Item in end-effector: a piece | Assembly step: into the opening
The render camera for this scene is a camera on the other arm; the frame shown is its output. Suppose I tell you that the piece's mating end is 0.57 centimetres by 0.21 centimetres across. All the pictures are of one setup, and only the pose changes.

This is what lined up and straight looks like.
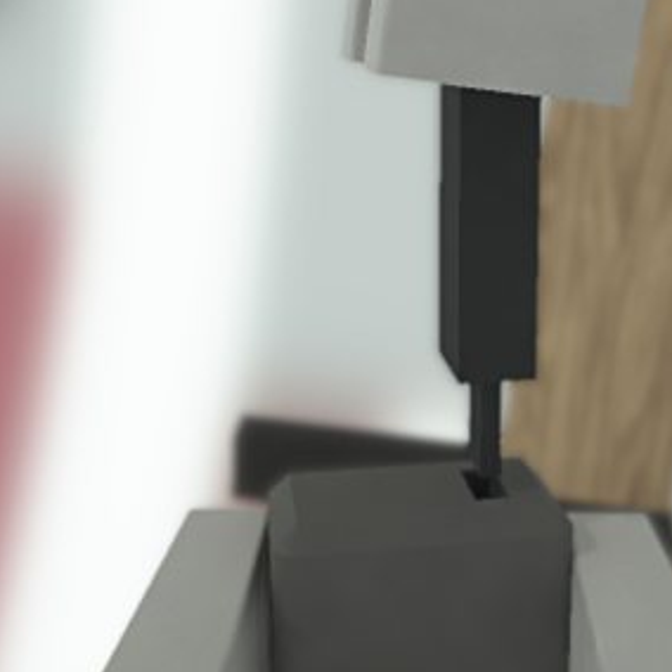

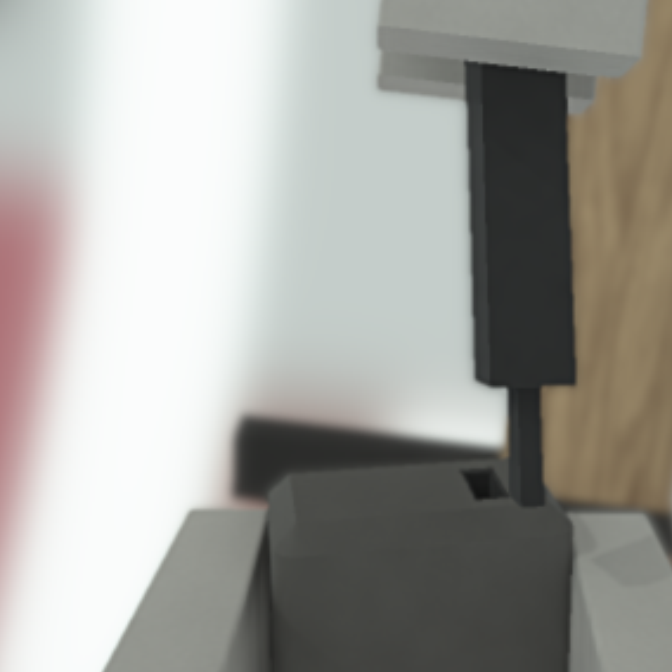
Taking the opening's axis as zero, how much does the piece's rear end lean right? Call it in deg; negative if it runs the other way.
-3
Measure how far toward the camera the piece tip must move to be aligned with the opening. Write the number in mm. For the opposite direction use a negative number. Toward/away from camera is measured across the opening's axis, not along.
-11.6
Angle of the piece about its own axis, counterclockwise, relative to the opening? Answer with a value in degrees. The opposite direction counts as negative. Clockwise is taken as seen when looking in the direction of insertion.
-4

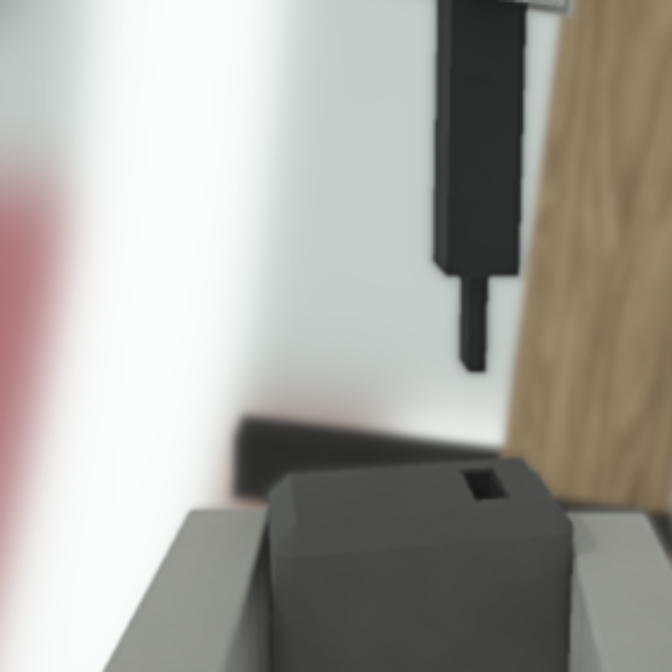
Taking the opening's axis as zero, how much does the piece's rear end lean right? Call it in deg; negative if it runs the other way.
1
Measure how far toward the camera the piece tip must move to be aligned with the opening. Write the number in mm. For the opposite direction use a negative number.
7.2
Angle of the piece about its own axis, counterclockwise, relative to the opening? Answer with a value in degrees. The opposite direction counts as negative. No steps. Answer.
-2

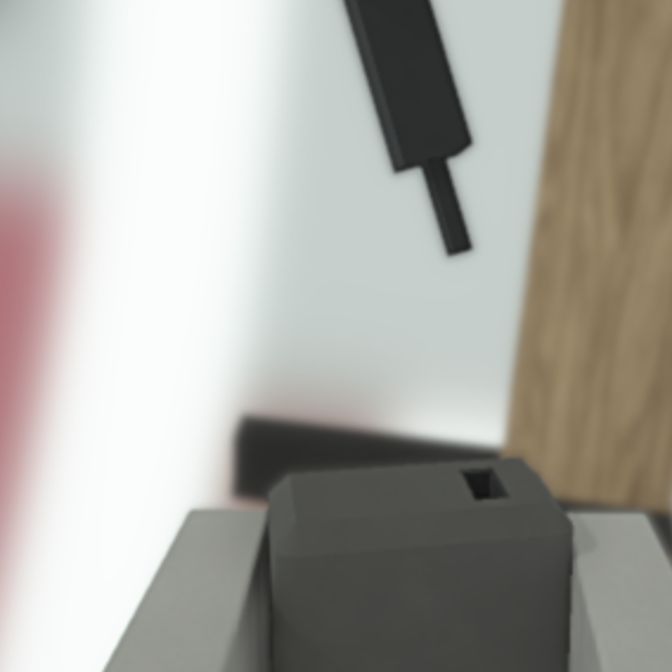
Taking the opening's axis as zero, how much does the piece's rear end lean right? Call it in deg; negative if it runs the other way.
-17
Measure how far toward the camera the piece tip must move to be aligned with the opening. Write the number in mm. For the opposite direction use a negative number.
9.7
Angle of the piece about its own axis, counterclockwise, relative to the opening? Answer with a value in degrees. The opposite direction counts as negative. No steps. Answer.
0

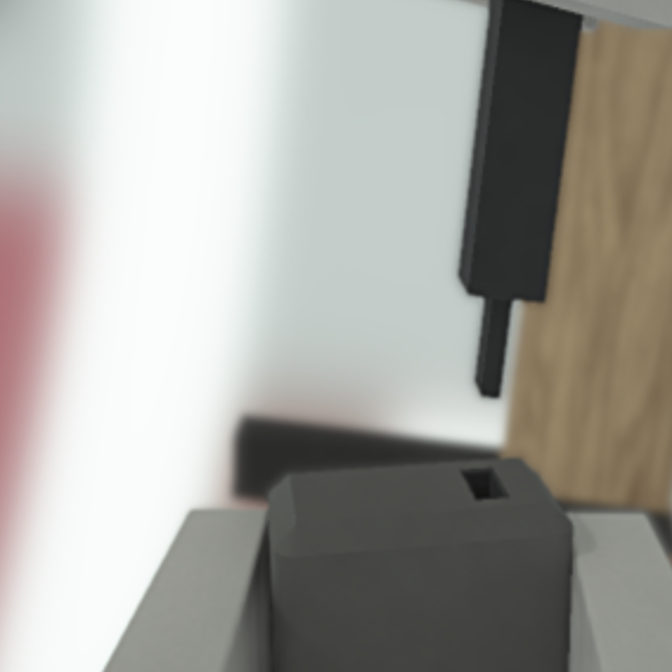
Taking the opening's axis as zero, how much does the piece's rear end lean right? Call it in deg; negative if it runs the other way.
6
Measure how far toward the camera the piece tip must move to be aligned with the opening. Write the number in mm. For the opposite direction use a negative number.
1.7
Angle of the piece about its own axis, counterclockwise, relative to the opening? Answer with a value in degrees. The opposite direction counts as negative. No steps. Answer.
-6

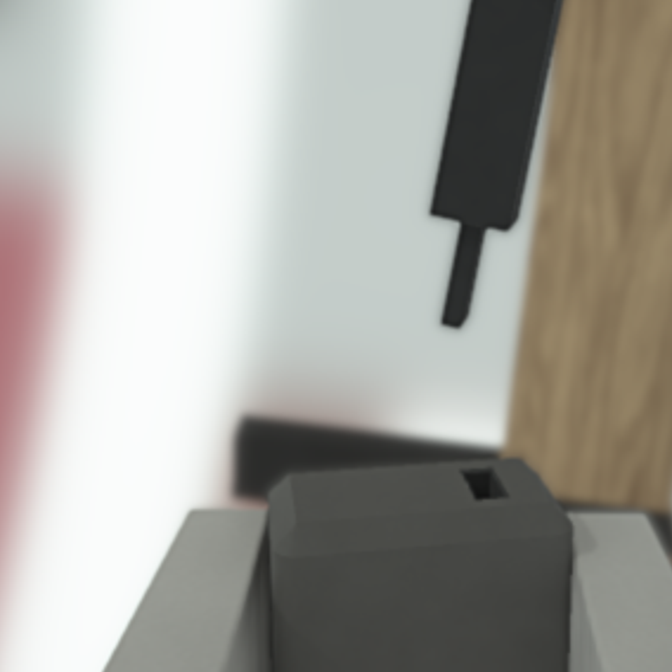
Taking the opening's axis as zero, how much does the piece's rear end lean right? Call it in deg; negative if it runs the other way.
11
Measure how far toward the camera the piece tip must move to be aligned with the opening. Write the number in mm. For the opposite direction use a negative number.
-0.6
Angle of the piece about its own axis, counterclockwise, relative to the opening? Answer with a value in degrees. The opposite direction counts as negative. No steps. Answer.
-22

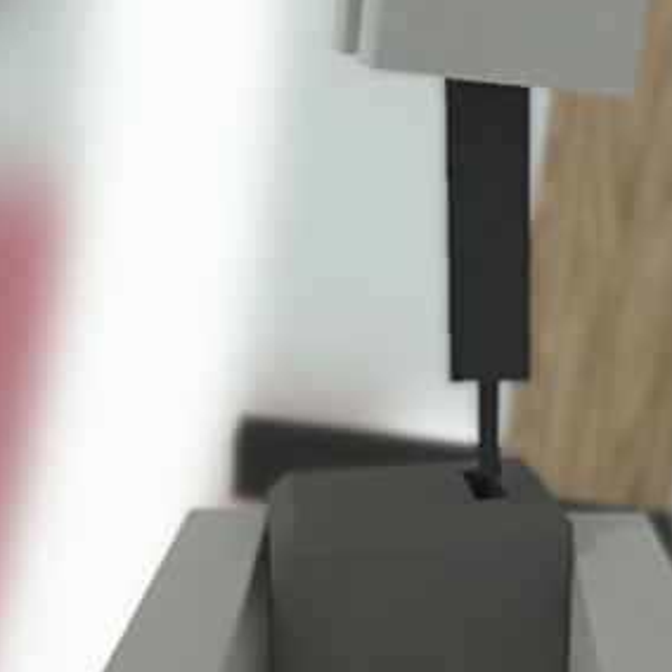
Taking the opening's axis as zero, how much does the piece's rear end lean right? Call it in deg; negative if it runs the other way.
-1
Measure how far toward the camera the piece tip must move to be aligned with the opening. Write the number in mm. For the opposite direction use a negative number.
-2.4
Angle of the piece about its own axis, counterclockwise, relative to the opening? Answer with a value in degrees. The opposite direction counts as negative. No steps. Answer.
-12

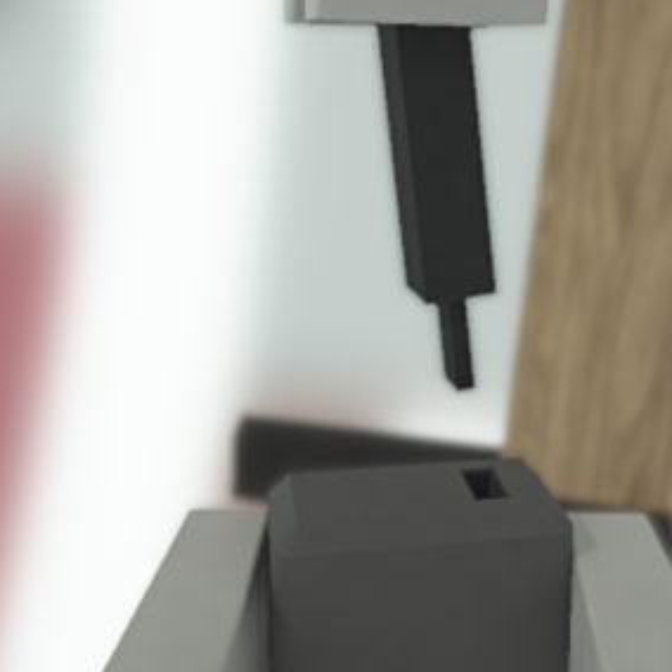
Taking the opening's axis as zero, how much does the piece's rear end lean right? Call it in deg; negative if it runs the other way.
-6
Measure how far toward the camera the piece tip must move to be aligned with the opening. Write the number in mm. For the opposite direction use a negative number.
9.2
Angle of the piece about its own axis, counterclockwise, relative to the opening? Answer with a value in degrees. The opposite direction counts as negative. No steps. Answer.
3
